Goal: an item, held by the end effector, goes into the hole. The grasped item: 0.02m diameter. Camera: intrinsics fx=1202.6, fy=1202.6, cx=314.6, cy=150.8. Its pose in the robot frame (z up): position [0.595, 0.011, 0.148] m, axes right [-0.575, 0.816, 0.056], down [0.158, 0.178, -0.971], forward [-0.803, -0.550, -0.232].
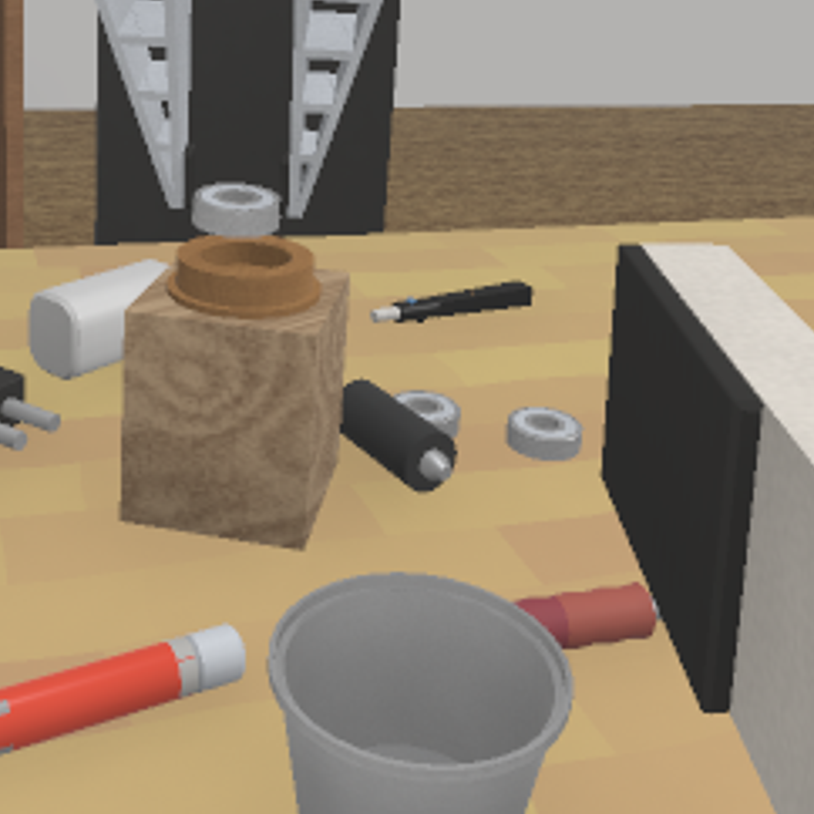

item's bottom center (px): x=235, y=221
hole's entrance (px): x=245, y=254
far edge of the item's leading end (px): x=236, y=207
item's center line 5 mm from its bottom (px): x=237, y=201
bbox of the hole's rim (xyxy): [200, 240, 290, 269]
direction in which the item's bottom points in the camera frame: [-0.08, 0.96, 0.28]
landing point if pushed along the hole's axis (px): x=234, y=254
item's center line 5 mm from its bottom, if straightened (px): x=236, y=200
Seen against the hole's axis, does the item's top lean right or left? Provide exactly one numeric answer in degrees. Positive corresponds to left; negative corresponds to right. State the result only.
-1
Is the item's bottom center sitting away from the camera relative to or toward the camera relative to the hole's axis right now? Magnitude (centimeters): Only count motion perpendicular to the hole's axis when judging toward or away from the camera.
Hard to tell from this view: somewhere between 0.40 cm toward and 0.70 cm away. I'd look again from closer, or from another side.
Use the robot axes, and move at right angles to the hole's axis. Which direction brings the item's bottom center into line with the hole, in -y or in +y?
+y
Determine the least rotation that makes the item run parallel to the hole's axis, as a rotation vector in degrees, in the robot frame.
[3, -2, 0]
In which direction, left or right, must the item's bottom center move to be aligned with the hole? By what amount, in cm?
right, 0.26 cm
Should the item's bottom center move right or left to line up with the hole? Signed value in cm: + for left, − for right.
-0.26
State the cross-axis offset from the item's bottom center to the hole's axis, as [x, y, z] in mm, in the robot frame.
[-1.9, 1.8, 0.0]
